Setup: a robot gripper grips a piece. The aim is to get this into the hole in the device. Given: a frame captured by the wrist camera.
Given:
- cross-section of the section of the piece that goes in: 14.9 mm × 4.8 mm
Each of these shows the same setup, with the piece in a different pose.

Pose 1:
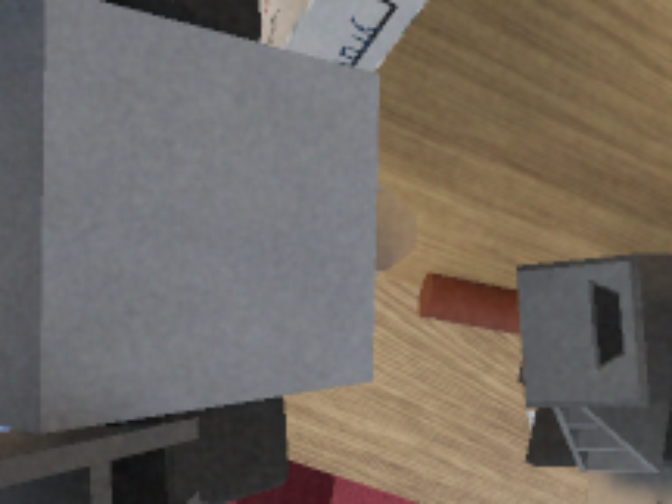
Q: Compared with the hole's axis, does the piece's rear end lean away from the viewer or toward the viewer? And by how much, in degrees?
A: 0 degrees
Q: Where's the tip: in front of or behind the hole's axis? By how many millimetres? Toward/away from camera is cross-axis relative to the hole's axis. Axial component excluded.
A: Behind, 0.8 mm

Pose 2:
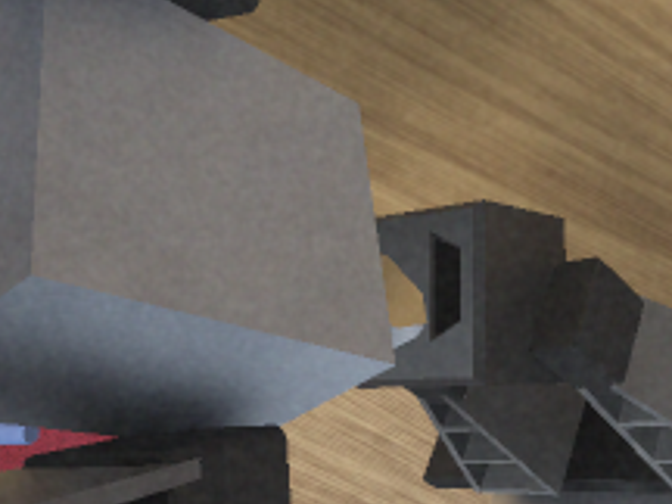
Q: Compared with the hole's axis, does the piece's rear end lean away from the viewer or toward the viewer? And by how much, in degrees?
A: Away, 1 degree
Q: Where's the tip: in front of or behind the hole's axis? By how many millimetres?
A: In front, 9.7 mm

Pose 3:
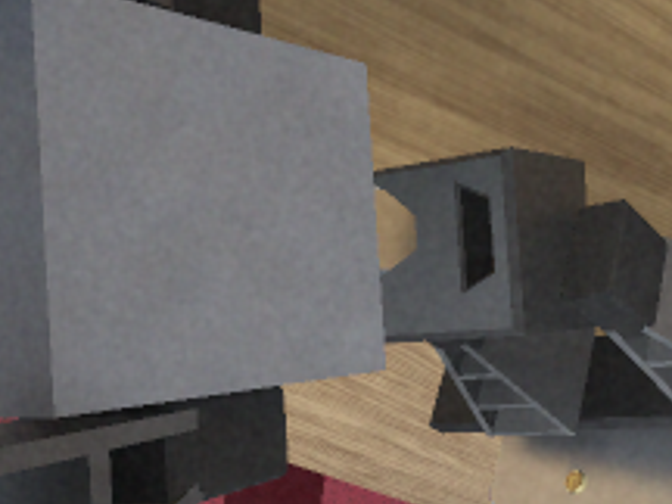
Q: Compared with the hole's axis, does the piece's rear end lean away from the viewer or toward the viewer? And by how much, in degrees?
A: 0 degrees
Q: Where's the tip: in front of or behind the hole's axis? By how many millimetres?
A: 0.0 mm

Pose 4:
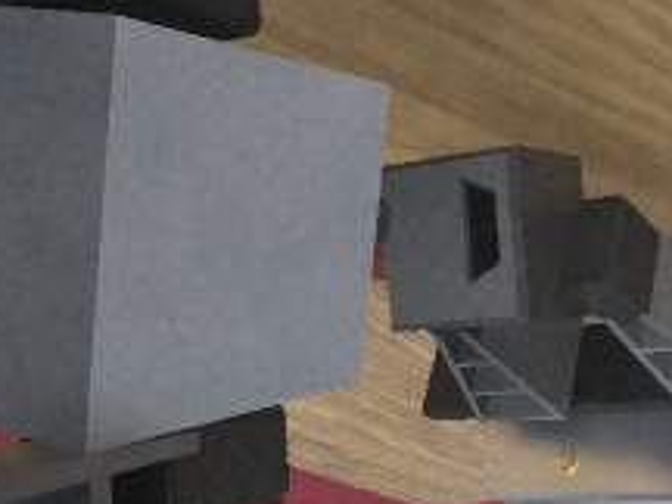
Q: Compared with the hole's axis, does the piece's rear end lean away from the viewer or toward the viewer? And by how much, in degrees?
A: Toward, 6 degrees
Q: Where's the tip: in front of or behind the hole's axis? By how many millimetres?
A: Behind, 2.0 mm

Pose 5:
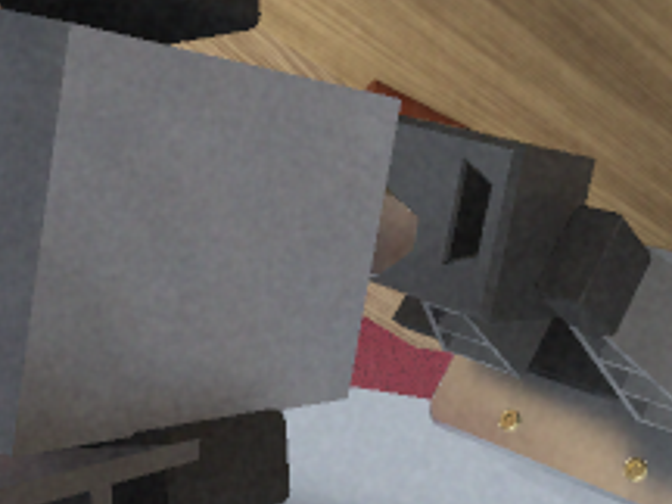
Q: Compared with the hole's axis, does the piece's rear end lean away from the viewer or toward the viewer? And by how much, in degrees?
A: 0 degrees
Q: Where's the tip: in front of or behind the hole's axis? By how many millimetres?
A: In front, 3.5 mm

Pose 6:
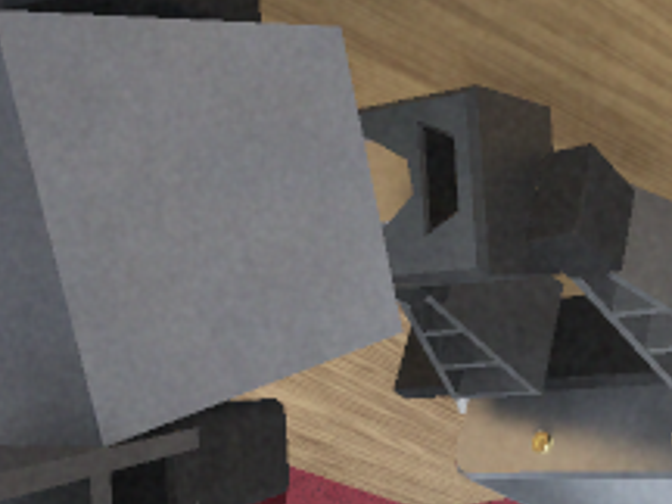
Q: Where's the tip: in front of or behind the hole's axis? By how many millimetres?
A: In front, 2.8 mm

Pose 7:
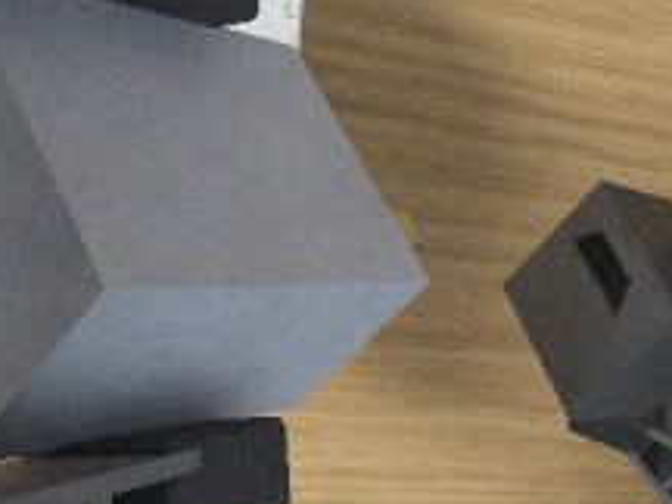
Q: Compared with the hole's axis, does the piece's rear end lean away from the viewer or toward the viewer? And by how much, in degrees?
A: Toward, 11 degrees
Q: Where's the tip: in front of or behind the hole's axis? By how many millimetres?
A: Behind, 8.0 mm

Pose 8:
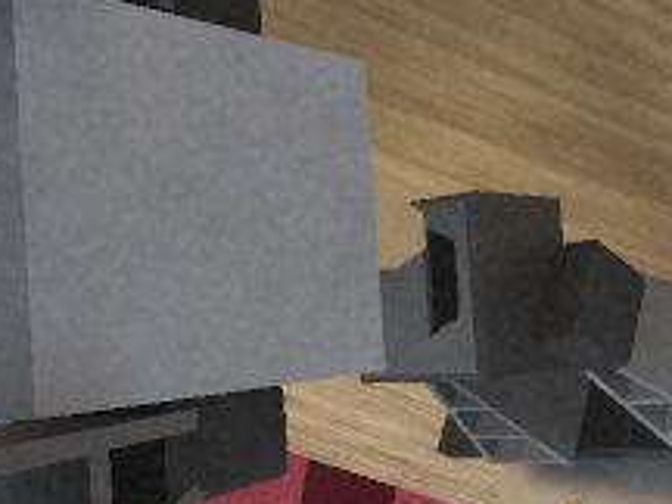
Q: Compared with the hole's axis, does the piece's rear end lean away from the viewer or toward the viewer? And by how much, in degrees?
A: Toward, 1 degree
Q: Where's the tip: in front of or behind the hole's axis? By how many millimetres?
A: In front, 7.0 mm
